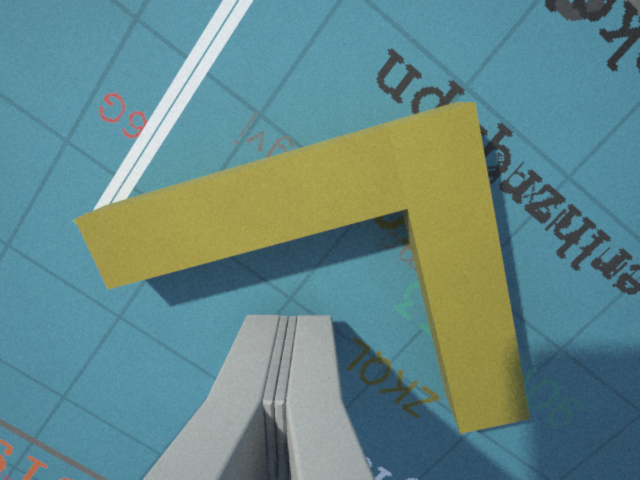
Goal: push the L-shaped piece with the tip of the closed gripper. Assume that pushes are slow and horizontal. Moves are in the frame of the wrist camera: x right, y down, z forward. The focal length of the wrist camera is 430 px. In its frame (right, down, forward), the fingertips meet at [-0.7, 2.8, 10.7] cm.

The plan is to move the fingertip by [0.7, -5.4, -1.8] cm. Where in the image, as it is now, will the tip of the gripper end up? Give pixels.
[318, 114]

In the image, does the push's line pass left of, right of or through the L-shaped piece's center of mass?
Left of it

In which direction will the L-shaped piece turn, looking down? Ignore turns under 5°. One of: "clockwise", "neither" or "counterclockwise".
clockwise
